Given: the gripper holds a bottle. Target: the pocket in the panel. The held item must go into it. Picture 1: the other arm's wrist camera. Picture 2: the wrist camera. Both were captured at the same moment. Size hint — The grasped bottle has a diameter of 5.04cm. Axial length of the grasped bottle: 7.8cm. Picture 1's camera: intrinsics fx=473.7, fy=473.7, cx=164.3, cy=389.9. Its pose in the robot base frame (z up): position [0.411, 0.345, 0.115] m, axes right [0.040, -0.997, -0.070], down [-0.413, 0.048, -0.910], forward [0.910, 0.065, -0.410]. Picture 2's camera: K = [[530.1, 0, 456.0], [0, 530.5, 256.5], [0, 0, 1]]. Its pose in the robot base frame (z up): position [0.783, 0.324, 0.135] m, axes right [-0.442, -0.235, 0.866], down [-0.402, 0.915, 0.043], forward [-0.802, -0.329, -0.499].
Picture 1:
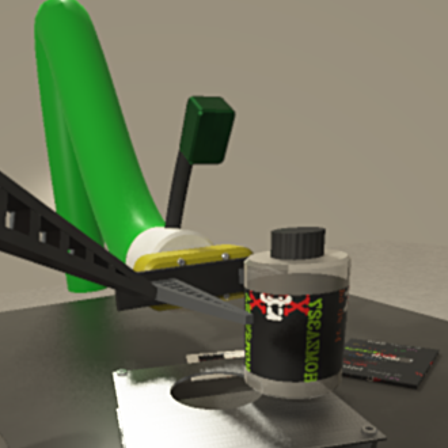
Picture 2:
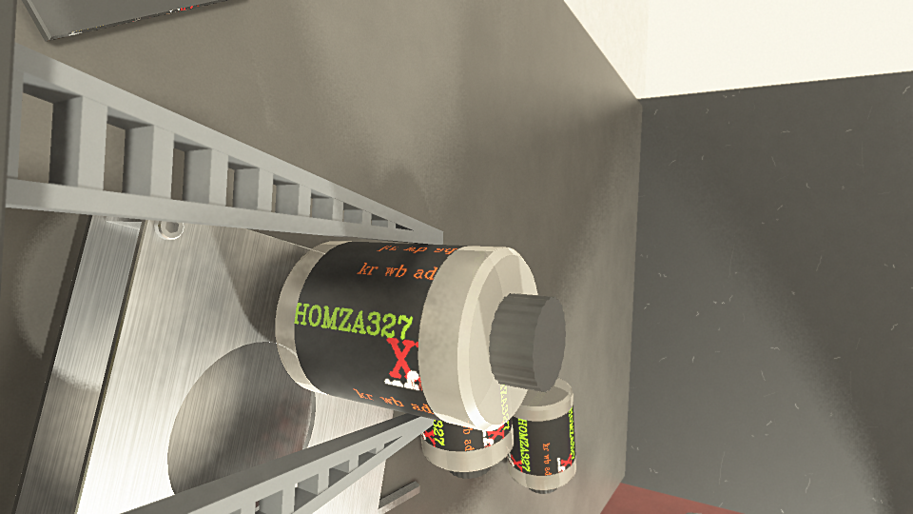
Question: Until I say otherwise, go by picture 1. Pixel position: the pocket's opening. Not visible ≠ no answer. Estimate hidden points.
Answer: [215, 388]
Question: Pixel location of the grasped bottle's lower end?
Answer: [291, 380]
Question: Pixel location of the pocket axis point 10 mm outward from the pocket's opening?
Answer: [215, 372]
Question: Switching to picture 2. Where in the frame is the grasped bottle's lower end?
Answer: [330, 315]
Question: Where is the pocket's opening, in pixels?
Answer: [252, 429]
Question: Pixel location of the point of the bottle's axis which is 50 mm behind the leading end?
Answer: [458, 332]
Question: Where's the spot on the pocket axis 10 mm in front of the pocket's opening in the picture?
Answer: [274, 436]
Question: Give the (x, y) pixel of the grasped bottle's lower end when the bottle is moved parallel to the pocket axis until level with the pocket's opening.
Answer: [315, 313]
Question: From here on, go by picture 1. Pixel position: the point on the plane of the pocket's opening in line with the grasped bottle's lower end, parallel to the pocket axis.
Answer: [290, 392]
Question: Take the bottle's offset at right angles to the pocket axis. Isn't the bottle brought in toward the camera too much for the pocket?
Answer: Yes
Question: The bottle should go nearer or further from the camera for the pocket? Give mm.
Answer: Further, 4.1 mm.
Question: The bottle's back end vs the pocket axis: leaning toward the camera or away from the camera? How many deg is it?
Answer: 0.0°
